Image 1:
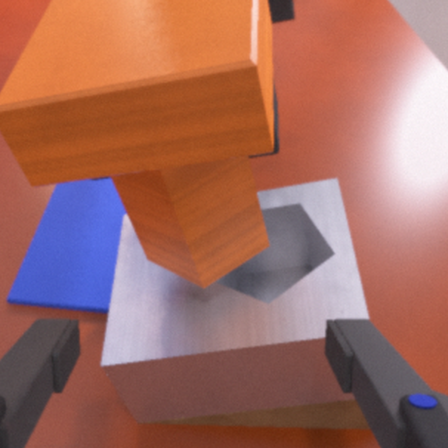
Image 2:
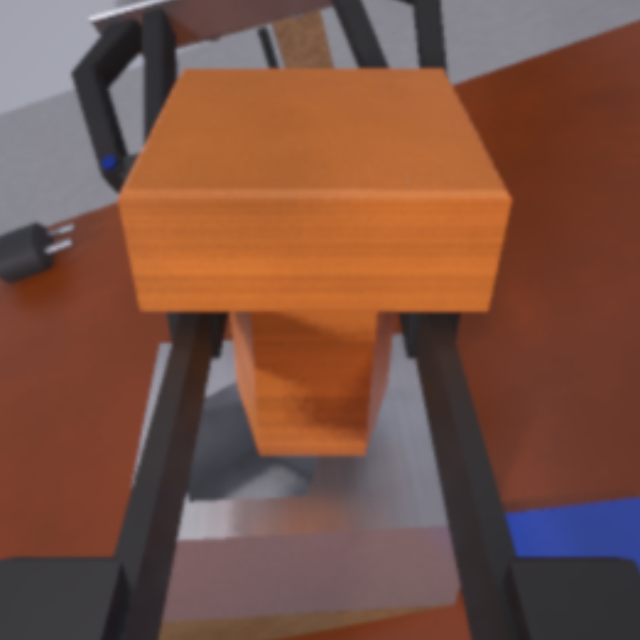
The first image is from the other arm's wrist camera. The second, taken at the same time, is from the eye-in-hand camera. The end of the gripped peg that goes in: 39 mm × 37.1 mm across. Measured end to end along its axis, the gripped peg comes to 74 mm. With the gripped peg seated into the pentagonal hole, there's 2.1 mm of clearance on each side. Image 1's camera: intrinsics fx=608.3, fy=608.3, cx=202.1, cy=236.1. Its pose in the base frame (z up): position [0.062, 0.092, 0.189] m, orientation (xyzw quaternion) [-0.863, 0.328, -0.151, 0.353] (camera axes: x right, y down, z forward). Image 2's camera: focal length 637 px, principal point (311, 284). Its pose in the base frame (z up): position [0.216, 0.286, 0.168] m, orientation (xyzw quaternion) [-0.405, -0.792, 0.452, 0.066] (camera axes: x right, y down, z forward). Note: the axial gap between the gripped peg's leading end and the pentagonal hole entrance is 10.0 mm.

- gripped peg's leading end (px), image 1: (208, 238)
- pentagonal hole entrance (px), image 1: (264, 248)
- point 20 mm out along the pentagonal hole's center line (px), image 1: (253, 203)
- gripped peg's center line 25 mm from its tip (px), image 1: (188, 178)
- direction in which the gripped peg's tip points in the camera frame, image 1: [0.24, 0.69, 0.68]
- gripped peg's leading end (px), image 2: (312, 401)
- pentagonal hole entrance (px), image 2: (249, 436)
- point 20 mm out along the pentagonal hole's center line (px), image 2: (244, 380)
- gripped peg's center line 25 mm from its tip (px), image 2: (313, 324)
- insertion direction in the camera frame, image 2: [0.00, 0.81, 0.59]
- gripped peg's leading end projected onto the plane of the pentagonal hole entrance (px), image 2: (312, 428)
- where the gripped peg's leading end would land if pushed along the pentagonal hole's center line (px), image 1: (215, 259)
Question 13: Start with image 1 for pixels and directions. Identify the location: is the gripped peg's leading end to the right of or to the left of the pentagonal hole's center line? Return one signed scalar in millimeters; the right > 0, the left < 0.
-16
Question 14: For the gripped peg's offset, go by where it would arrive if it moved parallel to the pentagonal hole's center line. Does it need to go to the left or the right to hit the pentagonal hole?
right
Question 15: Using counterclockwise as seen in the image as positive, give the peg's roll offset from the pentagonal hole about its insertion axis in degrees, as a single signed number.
-3.5
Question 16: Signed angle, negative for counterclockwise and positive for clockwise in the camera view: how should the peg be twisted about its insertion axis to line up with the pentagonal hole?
-3.5°
